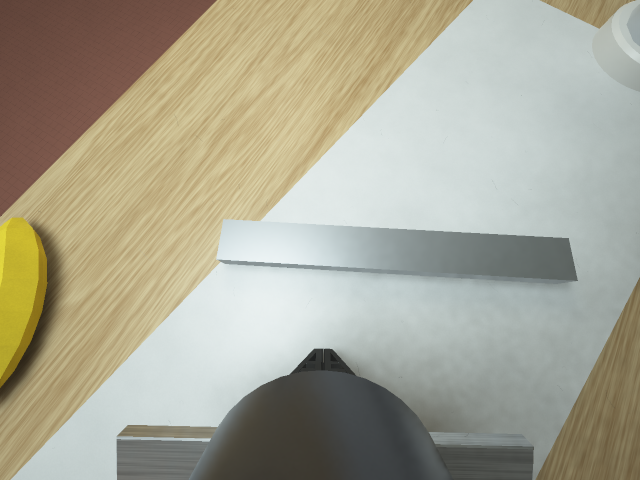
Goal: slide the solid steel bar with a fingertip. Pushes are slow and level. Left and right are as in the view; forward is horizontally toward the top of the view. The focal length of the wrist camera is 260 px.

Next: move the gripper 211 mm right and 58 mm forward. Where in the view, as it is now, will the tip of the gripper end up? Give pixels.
(628, 261)

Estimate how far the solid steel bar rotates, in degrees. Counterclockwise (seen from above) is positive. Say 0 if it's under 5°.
0

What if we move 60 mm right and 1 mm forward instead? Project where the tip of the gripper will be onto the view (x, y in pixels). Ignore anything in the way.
(418, 351)

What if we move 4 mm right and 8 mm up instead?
(329, 354)
